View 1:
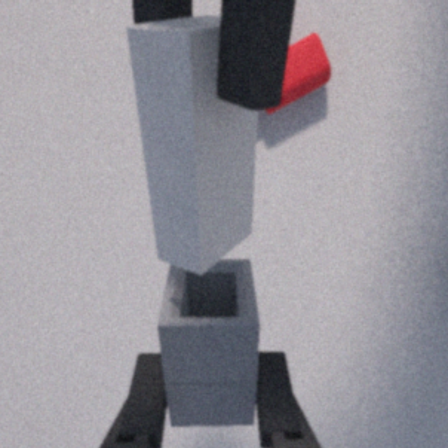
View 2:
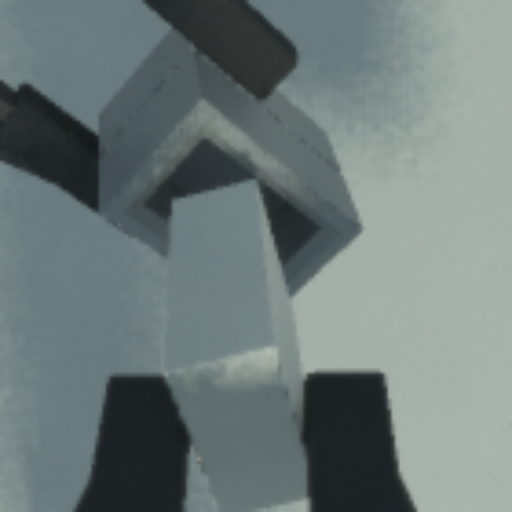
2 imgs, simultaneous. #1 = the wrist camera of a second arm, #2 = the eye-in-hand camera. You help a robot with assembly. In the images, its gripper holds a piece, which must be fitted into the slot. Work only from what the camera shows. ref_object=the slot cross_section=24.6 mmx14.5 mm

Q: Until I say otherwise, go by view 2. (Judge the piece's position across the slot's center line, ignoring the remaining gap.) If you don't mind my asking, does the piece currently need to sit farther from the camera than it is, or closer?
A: farther
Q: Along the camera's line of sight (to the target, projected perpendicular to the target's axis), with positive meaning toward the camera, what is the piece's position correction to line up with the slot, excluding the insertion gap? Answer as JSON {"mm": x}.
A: {"mm": -1.8}
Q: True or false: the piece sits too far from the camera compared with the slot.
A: False
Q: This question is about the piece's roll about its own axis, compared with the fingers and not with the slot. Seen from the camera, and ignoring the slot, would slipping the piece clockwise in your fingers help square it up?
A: Yes
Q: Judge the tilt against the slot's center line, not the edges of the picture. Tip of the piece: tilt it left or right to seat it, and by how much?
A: Left by 4°
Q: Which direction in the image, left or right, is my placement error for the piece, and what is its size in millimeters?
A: Left, 1.1 mm
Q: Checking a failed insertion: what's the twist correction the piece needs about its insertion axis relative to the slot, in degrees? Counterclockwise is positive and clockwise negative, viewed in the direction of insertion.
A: 33°
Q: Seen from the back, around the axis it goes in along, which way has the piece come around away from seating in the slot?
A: Clockwise
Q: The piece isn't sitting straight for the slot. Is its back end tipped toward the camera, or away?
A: Toward
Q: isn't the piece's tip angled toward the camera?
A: no
